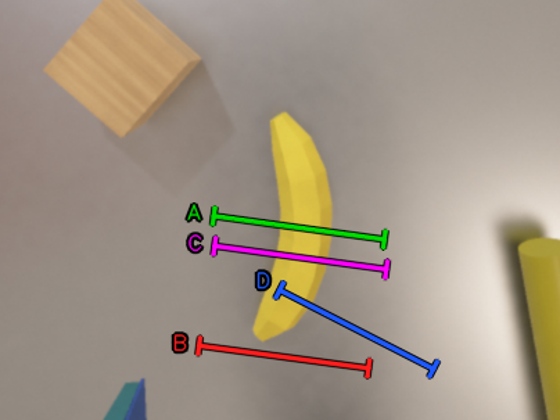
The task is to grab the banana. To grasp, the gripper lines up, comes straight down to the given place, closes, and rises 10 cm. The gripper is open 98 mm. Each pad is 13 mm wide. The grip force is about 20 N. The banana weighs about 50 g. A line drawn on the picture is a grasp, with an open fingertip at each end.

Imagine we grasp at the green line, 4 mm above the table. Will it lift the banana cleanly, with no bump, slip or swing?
Yes
